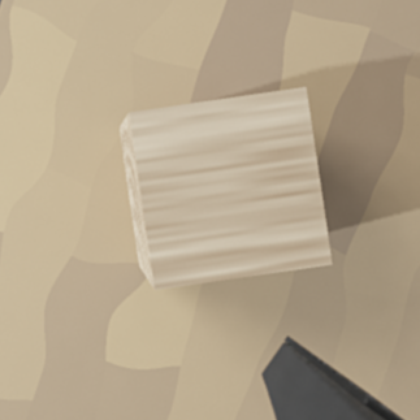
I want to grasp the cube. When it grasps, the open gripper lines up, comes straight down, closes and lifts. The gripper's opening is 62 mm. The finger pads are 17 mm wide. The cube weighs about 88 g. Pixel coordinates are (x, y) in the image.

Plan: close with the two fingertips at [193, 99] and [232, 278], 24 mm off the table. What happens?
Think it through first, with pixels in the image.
Way in: clear.
The fingers overlap it by 28 mm from their tips.
Width at the pads: 53 mm
Once gripped, the pads press on it head-on.
Weight: about 88 g
Center of mass: [212, 187], 1 mm horizontally from the middle of where it's gripped
The pads can hold that.
Answer: It's held firmly, and lifts cleanly.
